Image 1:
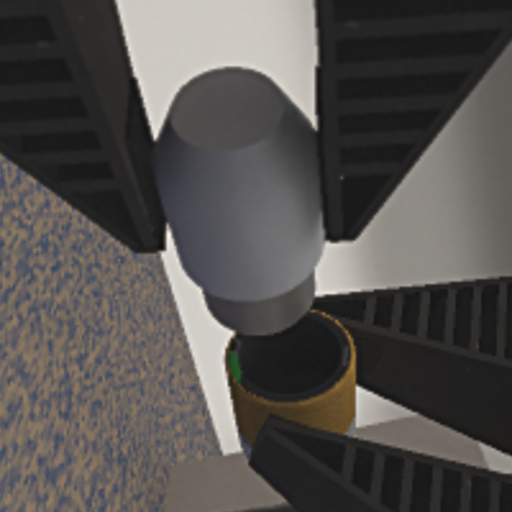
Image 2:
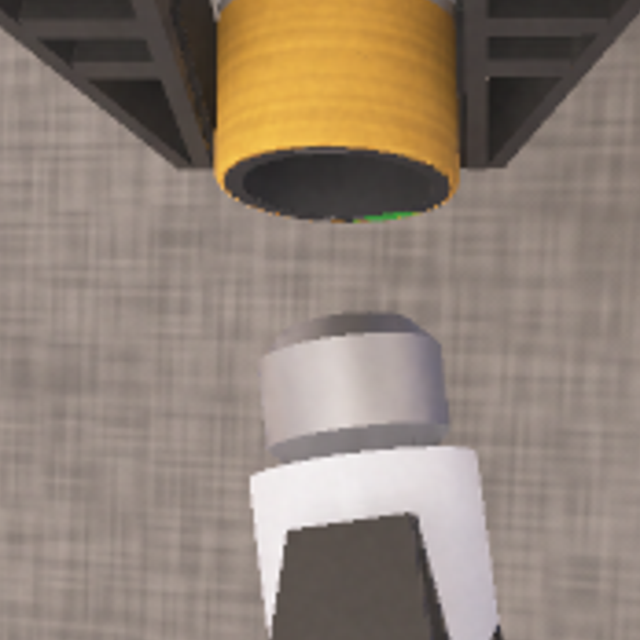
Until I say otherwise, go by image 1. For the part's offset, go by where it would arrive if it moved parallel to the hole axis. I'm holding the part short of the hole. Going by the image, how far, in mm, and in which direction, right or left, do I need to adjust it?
3.7 mm, right
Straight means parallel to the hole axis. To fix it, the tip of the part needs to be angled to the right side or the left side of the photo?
It needs to be angled to the left side.
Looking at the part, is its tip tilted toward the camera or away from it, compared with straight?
away
